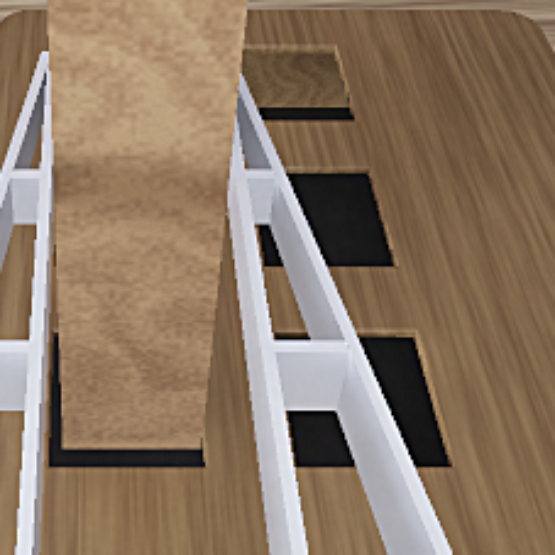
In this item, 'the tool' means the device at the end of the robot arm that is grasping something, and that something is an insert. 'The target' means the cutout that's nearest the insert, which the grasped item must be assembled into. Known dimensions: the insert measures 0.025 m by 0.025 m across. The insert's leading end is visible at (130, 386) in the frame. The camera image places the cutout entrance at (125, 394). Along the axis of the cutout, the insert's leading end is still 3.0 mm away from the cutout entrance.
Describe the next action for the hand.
It's lined up and straight, so push it straight in.

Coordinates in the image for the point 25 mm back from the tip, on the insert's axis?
(132, 304)

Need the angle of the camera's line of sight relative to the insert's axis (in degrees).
33

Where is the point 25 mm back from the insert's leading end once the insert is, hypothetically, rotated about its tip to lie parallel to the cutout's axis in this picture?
(133, 304)

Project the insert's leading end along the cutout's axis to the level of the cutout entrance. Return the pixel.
(129, 395)

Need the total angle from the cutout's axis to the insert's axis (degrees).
0
